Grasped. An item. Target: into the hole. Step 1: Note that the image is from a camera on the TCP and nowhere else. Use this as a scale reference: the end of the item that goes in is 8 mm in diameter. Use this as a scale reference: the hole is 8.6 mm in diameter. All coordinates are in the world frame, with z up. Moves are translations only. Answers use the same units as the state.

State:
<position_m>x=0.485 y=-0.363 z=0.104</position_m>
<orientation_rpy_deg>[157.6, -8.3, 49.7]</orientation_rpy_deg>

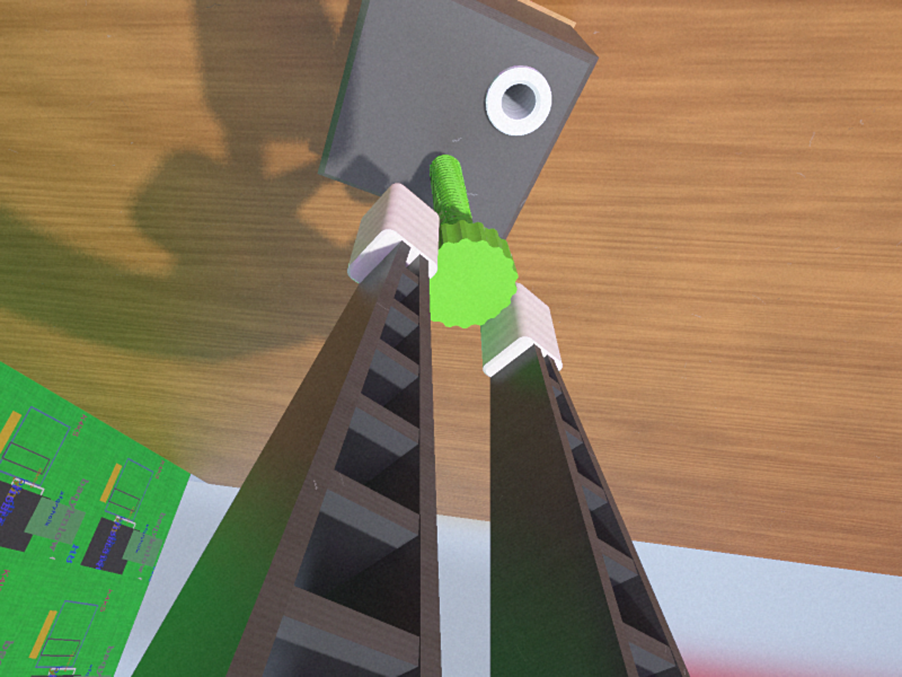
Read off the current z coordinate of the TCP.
0.104
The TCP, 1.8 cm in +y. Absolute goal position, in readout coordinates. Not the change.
x=0.485 y=-0.345 z=0.104
